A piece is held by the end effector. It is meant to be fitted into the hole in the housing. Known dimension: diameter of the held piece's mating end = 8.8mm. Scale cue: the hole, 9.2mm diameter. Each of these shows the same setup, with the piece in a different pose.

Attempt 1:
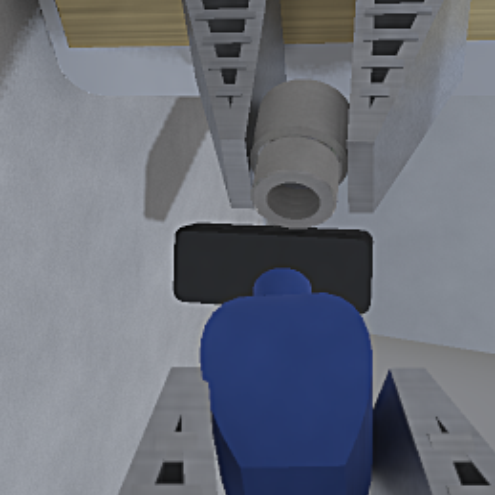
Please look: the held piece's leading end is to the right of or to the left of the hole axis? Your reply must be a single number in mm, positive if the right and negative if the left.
+0.1
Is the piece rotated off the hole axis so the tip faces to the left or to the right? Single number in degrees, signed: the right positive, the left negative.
-8
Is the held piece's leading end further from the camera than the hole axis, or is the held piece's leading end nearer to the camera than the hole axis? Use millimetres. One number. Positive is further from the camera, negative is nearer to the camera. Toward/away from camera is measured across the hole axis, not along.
-2.1
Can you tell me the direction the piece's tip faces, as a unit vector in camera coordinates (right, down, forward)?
[0.08, -0.59, 0.80]

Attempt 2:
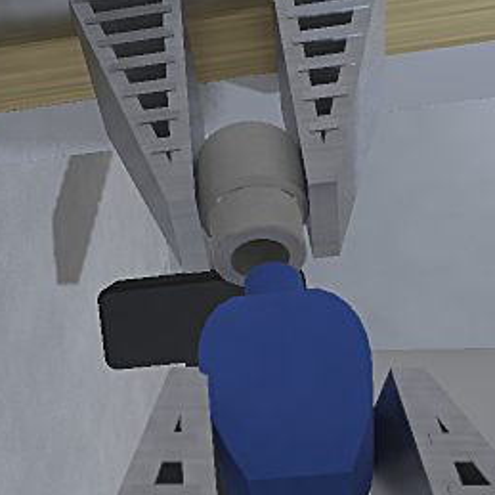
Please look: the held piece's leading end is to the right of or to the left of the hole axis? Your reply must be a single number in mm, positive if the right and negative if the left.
+1.5
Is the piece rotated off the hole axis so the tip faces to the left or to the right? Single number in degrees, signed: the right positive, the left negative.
0
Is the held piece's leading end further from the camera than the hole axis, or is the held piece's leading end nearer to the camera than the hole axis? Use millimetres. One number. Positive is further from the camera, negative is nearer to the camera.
+1.2
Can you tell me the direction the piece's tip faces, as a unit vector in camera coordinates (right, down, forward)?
[0.01, -0.65, 0.76]

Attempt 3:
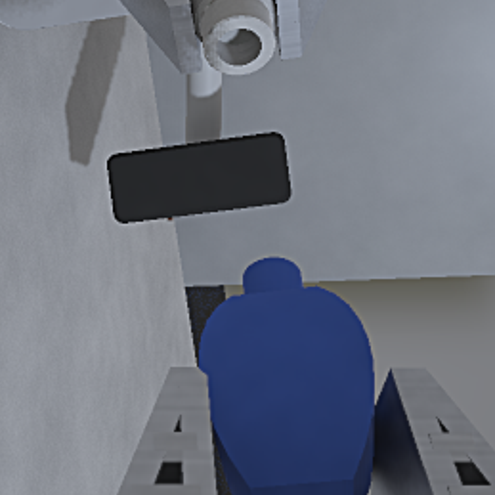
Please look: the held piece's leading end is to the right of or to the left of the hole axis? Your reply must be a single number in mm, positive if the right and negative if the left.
0.0
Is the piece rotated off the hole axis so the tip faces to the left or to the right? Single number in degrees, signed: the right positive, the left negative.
0
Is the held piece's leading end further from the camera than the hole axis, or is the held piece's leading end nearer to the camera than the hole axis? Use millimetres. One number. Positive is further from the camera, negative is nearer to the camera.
0.0
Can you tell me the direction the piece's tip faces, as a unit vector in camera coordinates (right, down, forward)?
[-0.01, -0.70, 0.72]

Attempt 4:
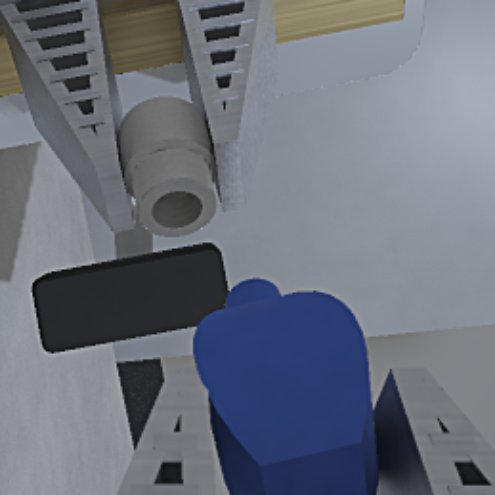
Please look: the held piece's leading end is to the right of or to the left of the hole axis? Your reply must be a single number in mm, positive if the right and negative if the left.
+8.9
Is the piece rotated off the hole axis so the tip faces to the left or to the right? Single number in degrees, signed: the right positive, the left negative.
-2
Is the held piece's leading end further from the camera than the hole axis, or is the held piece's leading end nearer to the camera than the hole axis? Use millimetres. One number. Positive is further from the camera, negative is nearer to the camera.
-2.2
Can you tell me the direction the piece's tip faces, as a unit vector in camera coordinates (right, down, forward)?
[-0.11, -0.49, 0.86]

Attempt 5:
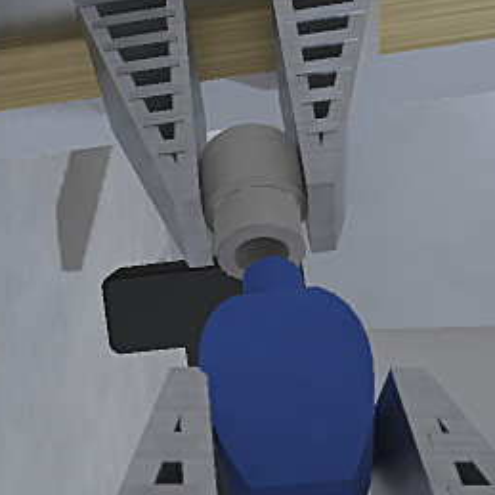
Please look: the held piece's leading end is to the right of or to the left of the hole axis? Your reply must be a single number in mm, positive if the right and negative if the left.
+1.1
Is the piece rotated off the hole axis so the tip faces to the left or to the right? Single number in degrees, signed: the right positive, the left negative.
0
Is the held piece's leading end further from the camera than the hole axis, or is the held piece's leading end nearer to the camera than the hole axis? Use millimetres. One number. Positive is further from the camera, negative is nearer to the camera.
-5.9
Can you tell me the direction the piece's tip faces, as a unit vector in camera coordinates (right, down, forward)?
[-0.01, -0.70, 0.72]

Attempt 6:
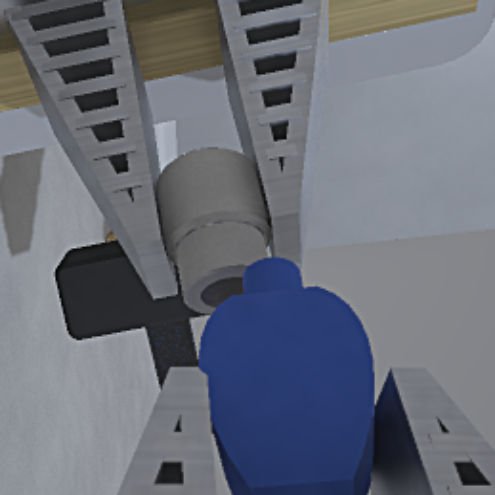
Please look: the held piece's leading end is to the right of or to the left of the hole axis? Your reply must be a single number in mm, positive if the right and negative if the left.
+6.9
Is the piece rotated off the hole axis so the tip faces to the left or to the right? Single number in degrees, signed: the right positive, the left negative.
+5
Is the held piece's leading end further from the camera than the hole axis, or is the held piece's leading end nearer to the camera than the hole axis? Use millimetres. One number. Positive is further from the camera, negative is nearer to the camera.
-5.9
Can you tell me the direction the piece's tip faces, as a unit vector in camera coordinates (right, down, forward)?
[-0.01, -0.70, 0.72]

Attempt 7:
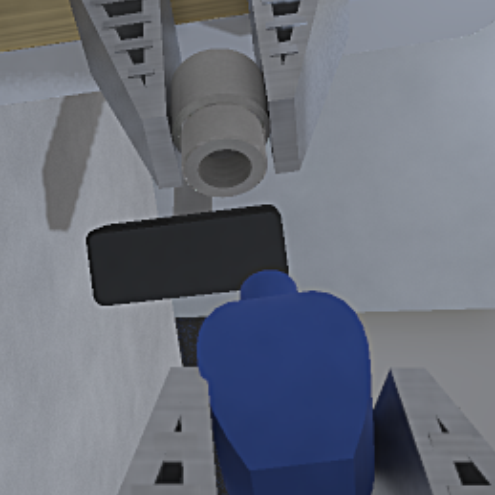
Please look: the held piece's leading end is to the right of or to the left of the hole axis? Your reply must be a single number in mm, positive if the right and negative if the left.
+4.6
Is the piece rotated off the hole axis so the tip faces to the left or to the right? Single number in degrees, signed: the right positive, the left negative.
-2
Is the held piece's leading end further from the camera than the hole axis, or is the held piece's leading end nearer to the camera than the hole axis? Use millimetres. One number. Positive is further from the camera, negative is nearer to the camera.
+4.4
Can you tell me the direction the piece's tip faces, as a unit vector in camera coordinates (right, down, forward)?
[-0.01, -0.57, 0.82]

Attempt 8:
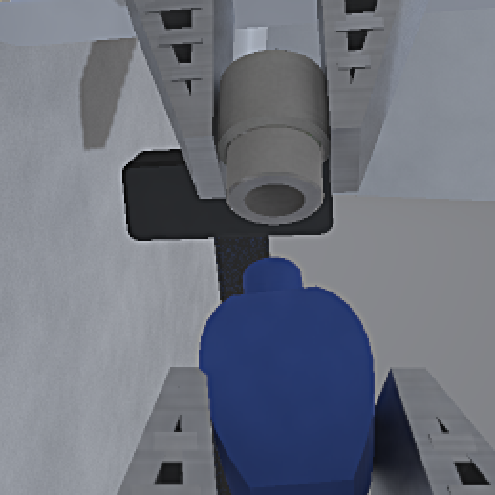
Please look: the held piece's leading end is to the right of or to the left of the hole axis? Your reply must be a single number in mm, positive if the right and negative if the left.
-0.7
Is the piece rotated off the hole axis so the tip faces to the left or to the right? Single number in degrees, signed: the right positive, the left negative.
-6
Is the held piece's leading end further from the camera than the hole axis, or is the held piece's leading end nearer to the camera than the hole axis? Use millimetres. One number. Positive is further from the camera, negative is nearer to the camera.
+5.1
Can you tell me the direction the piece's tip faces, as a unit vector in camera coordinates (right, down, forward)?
[-0.01, -0.70, 0.72]
